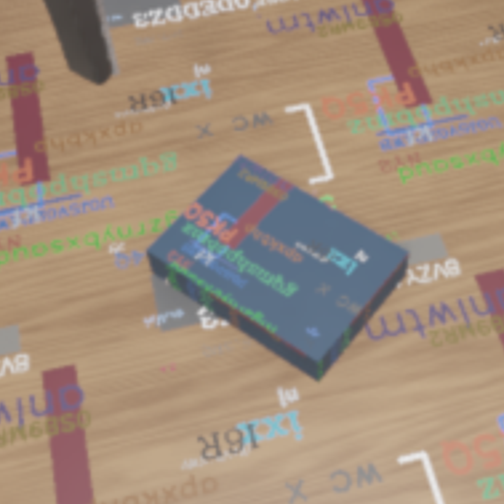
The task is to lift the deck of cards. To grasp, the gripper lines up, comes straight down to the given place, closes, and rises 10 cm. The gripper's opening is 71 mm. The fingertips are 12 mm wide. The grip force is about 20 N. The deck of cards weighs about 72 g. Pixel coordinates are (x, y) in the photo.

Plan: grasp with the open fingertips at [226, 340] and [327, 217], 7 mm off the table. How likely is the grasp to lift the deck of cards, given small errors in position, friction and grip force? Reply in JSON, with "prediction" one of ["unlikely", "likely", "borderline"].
{"prediction": "borderline"}
